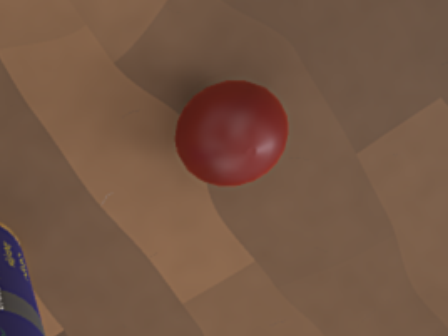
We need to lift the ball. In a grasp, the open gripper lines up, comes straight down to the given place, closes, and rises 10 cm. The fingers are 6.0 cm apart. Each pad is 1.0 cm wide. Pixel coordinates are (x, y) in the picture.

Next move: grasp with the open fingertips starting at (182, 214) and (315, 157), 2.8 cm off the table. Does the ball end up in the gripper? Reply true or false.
false
